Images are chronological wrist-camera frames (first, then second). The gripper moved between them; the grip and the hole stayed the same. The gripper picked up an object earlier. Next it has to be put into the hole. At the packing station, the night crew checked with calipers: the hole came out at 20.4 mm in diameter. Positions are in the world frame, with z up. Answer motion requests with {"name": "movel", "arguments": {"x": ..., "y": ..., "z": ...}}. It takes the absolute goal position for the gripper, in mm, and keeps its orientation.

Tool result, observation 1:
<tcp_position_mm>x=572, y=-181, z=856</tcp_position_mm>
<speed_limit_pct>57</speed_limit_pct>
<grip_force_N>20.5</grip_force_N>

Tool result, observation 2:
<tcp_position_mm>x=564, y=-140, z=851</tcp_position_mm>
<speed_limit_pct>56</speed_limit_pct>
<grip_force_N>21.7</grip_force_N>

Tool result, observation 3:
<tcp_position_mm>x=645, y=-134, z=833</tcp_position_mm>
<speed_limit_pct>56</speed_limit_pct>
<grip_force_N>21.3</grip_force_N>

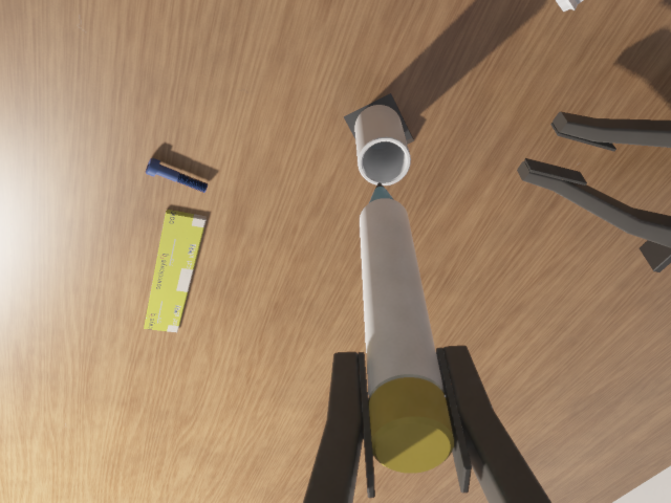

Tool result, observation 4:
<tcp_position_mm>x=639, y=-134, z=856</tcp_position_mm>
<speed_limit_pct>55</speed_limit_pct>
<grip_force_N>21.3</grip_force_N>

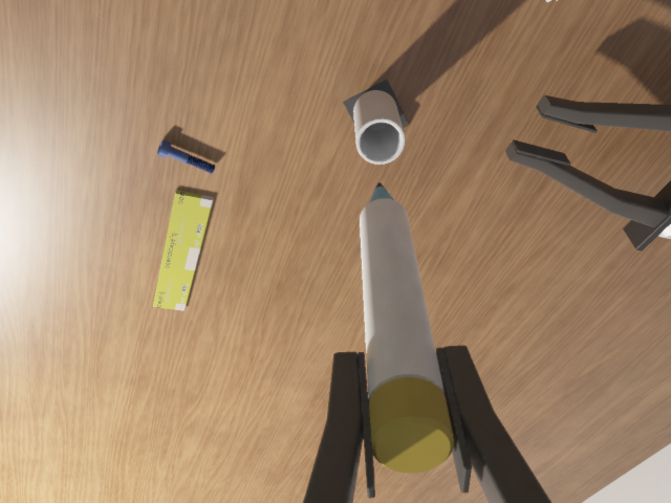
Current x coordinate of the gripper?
639
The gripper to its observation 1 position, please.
{"name": "movel", "arguments": {"x": 572, "y": -181, "z": 856}}
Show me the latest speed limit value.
55%
